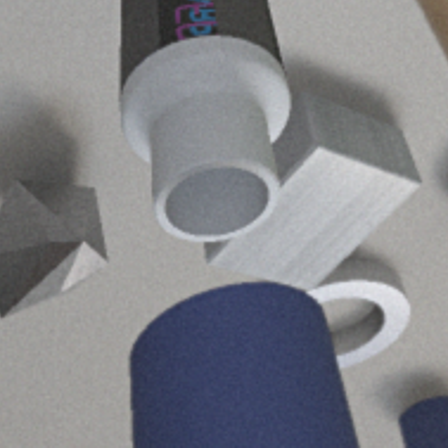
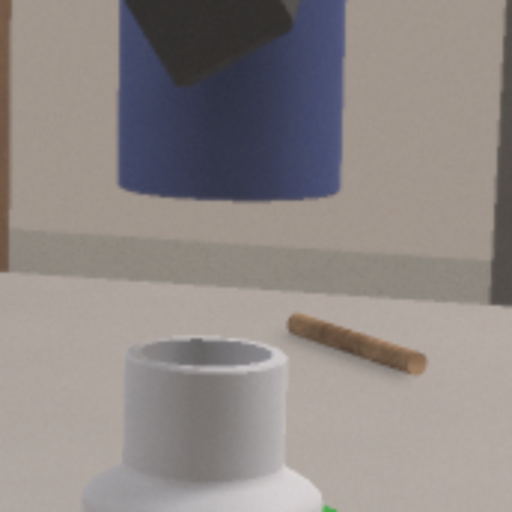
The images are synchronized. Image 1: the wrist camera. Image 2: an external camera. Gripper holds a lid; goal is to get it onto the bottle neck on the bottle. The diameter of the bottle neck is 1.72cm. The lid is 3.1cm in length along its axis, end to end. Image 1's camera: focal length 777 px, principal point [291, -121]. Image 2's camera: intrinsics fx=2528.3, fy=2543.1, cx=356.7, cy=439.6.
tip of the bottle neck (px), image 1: [217, 202]
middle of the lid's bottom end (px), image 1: [230, 342]
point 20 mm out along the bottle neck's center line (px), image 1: [235, 355]
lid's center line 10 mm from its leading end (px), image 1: [243, 436]
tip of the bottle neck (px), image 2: [206, 352]
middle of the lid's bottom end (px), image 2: [229, 188]
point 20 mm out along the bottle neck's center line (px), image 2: [211, 162]
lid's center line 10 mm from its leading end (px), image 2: [231, 91]
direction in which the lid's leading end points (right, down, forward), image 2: [-0.03, 0.98, 0.20]
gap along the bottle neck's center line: 17.4 mm
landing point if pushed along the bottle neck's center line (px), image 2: [224, 354]
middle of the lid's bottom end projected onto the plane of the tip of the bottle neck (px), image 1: [215, 212]
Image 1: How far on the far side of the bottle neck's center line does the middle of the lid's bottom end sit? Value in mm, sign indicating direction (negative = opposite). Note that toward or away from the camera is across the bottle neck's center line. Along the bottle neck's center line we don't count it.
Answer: 1.9
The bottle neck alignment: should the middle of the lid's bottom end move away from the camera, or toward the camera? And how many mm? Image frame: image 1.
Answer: toward, 1.9 mm
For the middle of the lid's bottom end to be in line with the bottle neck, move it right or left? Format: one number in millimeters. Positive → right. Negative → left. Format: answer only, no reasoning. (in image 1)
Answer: 0.5
